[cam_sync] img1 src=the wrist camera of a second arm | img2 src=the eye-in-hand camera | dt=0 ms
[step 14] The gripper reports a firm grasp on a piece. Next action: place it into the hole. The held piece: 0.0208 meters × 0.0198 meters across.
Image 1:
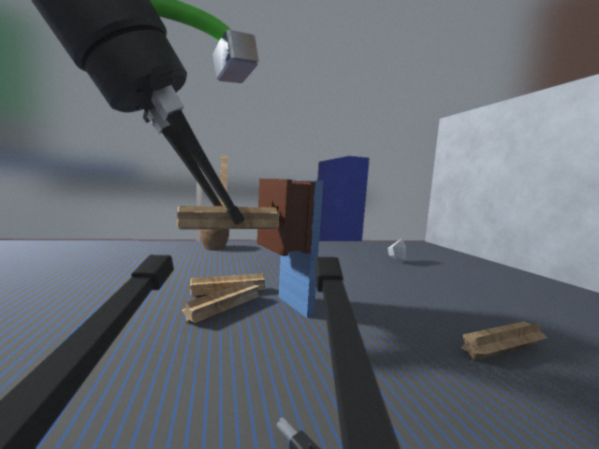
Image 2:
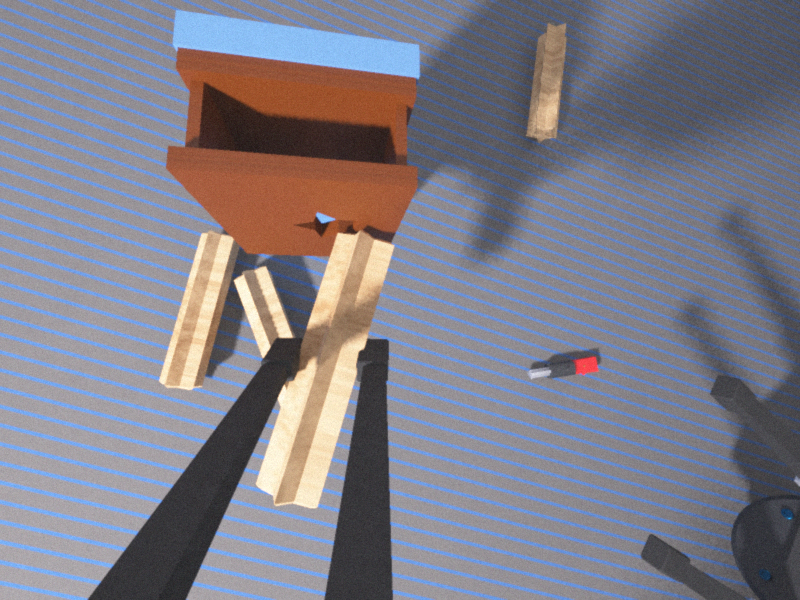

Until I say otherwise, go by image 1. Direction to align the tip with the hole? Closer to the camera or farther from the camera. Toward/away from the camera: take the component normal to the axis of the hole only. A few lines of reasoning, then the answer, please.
Image 1: tip at [277, 218], hole at [273, 212]
Image 2: tip at [368, 240], hole at [331, 227]
Let g be the gap along the axis, d the offset away from image 1's camera, and s the offset downward in image 1
s ≈ 5.8 mm
In image 1 it looks -3.4 mm out along the axis: 0.88 g + 0.47 d - 0.01 s = -3.4
In image 2 it looks 13.0 mm across the axis (right is positive): -0.99 d + 0.16 s = 13.0
Solving: g = 2.7 mm, d = -12.2 mm
Answer: farther
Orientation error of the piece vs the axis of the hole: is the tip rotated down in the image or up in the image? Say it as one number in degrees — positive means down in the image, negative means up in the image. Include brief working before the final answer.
Tip at [277, 218]
50 mm back along its center line: [222, 218]
If it were straight, that would be at [225, 219]
The difference has a component of 1.1 px up in the image
At about 1.15 px/mm, that's 1.1 / 1.15 = 1.0 mm
Its tail end leans asin(1.0 / 50) = 1° that way, so its tip points down in the image
Answer: 1
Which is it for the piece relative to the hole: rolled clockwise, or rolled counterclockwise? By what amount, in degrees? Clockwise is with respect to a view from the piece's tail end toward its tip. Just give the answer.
0°
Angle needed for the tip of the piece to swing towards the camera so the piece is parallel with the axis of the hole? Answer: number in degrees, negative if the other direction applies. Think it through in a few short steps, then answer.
If it were straight, the piece would be seen about 62° from end-on
It's seen about 77° from end-on
Its tail end leans 77 - 62 = 15° farther from the camera, so its tip points closer to the camera
Answer: -15
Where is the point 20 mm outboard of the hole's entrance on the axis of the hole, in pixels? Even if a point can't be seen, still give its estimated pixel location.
[254, 212]
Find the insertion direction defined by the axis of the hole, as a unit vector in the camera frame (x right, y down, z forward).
[0.84, -0.03, 0.54]
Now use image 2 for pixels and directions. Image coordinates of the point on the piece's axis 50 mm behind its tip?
[325, 379]
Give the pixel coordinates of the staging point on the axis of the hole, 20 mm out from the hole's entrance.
[330, 285]
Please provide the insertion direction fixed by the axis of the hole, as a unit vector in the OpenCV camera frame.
[0.00, -0.99, 0.14]
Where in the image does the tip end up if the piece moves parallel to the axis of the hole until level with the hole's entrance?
[368, 233]
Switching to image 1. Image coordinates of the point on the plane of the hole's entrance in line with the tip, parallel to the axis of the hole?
[279, 218]
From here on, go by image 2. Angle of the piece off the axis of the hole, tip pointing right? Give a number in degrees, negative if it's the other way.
16
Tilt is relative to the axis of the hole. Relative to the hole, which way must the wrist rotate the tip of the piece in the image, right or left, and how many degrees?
Left, 16 degrees
